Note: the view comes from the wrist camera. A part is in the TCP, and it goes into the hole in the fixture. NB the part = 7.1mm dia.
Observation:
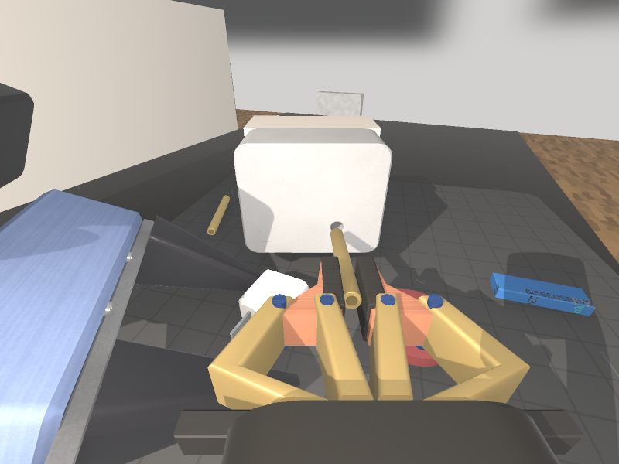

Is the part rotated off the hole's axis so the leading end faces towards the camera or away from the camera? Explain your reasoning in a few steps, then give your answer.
Leading end at (336, 234)
50 mm back along its center line: (346, 278)
If it were straight, that would be at (346, 297)
The difference has a component of 17.9 px towards the camera
At about 1.8 px/mm, that's 17.9 / 1.8 = 9.9 mm
Its rear end leans asin(9.9 / 50) = 11° that way, so its leading end points away from the camera
=> away
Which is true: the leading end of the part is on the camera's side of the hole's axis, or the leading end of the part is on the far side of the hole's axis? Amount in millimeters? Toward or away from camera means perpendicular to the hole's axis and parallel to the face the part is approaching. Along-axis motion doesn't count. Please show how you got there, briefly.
Leading end at (336, 234), hole at (337, 227)
Gap along the axis ≈ 9.9 mm
Pushed straight in, it lands at (335, 225)
Its miss has a component of 2.9 px towards the camera
Scale that way ≈ 1.43 px/mm
Offset = 2.9 / 1.43 = 2.0 mm
=> camera's side, 2.0 mm
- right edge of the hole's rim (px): (343, 226)
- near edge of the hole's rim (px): (336, 222)
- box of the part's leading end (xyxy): [330, 228, 342, 239]
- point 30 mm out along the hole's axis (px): (342, 258)
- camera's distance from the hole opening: 17.4 cm
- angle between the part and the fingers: 12°
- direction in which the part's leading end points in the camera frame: [0.01, -0.34, 0.94]
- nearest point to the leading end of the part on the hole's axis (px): (338, 236)
